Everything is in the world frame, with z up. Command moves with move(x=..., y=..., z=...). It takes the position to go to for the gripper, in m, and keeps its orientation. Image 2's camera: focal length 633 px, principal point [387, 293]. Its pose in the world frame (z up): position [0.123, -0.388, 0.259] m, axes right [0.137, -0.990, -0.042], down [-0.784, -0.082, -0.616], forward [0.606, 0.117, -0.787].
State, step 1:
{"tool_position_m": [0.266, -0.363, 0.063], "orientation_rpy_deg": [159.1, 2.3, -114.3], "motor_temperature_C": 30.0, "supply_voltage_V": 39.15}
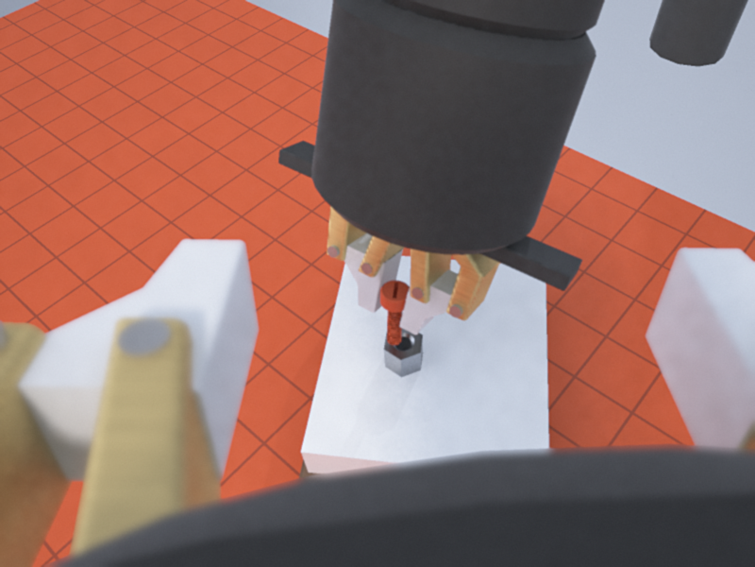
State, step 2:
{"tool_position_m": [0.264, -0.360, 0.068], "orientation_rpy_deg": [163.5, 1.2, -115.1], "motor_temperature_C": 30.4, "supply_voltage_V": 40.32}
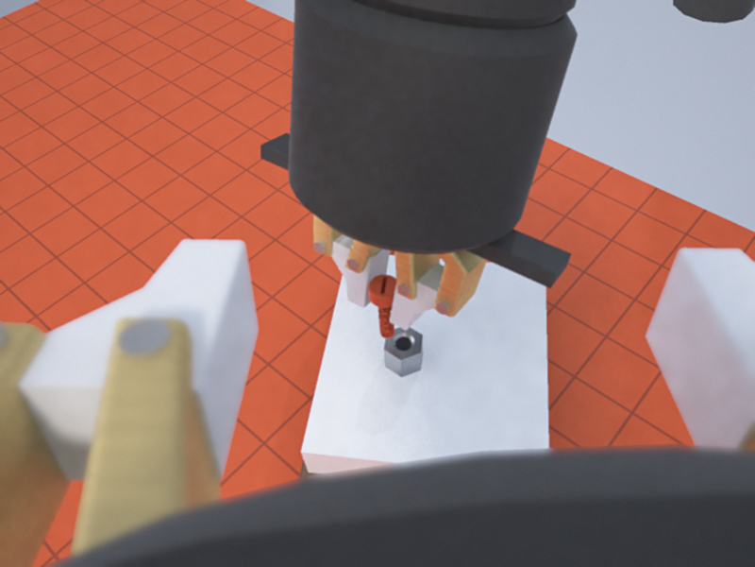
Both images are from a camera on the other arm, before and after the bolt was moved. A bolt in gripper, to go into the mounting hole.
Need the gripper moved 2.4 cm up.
move(x=0.264, y=-0.360, z=0.092)
